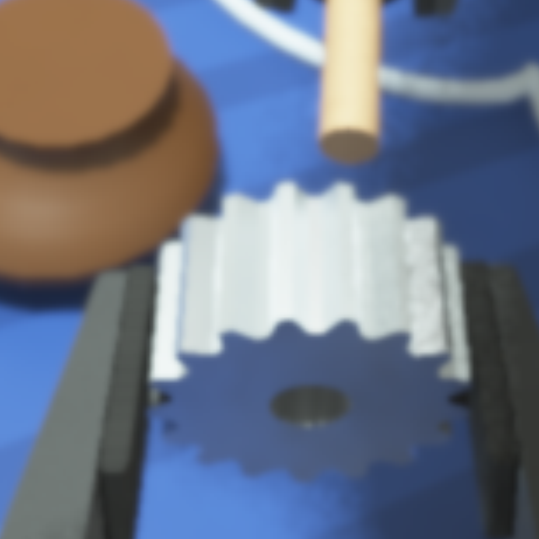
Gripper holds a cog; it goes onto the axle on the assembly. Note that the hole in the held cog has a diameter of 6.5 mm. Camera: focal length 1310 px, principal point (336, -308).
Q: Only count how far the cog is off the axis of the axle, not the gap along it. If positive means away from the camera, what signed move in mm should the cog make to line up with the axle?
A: -2.4 mm
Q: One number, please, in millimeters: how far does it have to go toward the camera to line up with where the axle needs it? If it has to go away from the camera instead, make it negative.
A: +2.4 mm
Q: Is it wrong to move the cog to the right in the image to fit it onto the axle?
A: No
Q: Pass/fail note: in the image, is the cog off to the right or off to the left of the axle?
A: Off to the left
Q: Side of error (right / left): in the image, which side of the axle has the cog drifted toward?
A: Left
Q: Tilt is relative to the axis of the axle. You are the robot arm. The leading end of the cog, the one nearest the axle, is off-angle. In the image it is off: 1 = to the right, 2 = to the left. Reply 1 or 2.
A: 2
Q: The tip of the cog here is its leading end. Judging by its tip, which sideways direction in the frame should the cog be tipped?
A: Right
